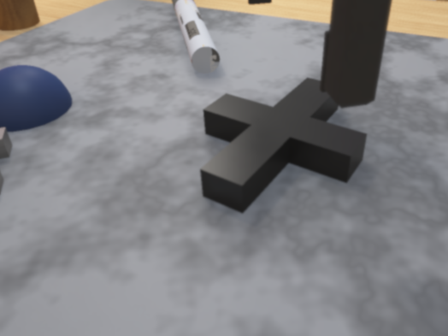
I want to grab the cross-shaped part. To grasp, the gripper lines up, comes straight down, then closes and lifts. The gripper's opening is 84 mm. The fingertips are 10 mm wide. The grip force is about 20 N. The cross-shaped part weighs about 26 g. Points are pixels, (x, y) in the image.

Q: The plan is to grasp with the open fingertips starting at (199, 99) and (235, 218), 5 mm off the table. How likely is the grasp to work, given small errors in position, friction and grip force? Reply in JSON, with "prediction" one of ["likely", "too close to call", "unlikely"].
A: {"prediction": "too close to call"}
